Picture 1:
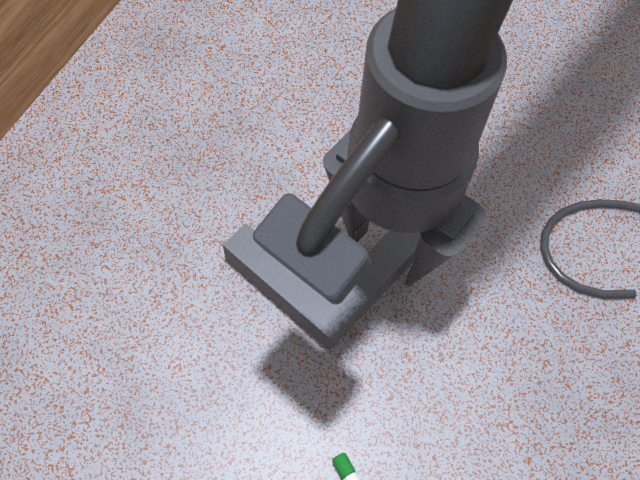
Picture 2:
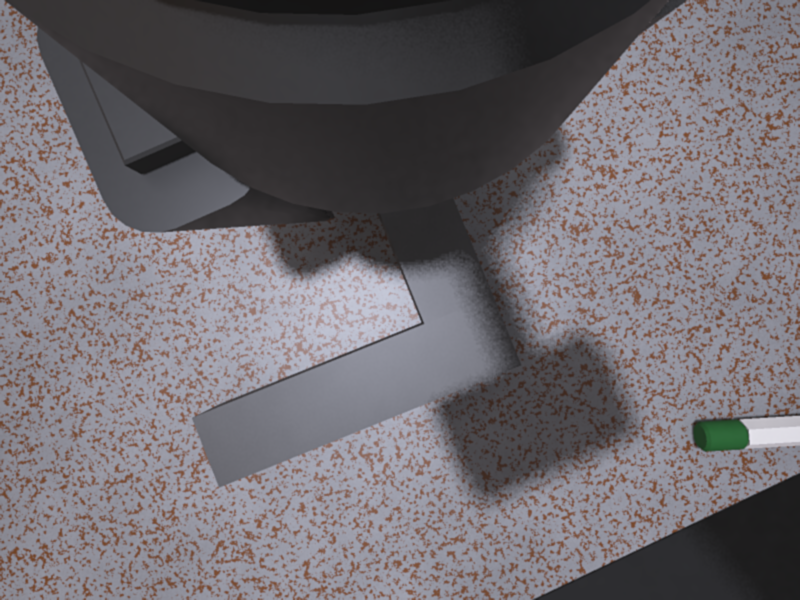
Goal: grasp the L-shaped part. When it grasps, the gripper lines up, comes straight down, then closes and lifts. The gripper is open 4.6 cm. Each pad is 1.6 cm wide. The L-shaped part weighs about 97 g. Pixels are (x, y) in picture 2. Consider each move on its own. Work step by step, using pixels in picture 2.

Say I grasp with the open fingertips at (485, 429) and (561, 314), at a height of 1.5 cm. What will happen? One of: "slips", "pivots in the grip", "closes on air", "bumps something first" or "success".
Way in: clear.
The fingers overlap it by 1.0 cm from their tips.
They meet a corner or a slope.
That's too steep for friction to hold.
Answer: slips

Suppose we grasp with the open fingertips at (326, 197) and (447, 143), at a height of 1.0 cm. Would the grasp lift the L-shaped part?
Way in: clear.
The fingers overlap it by 1.5 cm from their tips.
Width at the pads: 2.2 cm
Once gripped, the pads press on it head-on.
Weight: about 97 g
Center of mass: (382, 303), 4.8 cm horizontally from the middle of where it's gripped
The pads can hold that.
Answer: Yes.

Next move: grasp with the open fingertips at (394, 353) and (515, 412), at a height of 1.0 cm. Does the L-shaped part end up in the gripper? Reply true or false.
Way in: a finger hits the L-shaped part at (380, 376).
Answer: false

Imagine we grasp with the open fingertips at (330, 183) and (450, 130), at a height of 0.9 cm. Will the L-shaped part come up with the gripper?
Way in: clear.
The fingers overlap it by 1.6 cm from their tips.
Width at the pads: 2.3 cm
Once gripped, the pads press on it head-on.
Weight: about 97 g
Center of mass: (382, 303), 5.1 cm horizontally from the middle of where it's gripped
The pads can hold that.
Answer: Yes

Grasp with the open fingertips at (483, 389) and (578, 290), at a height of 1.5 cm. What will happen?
Way in: a finger hits the L-shaped part at (476, 383).
Answer: A finger hits the L-shaped part on the way in.

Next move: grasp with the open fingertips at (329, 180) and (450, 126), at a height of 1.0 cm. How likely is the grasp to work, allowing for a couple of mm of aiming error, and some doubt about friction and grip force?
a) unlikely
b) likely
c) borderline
Way in: clear.
The fingers overlap it by 1.5 cm from their tips.
Width at the pads: 2.3 cm
Once gripped, the pads press on it head-on.
Weight: about 97 g
Center of mass: (382, 303), 5.2 cm horizontally from the middle of where it's gripped
The pads can hold that.
Answer: b

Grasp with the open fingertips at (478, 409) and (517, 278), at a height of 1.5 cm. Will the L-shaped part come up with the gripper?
Way in: clear.
The fingers overlap it by 1.0 cm from their tips.
They meet a corner or a slope.
That's too steep for friction to hold.
Answer: No.

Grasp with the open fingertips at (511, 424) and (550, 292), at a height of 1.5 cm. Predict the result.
Way in: clear.
The fingers overlap it by 1.0 cm from their tips.
They meet a corner or a slope.
That's too steep for friction to hold.
Answer: It slips out as the fingers close.
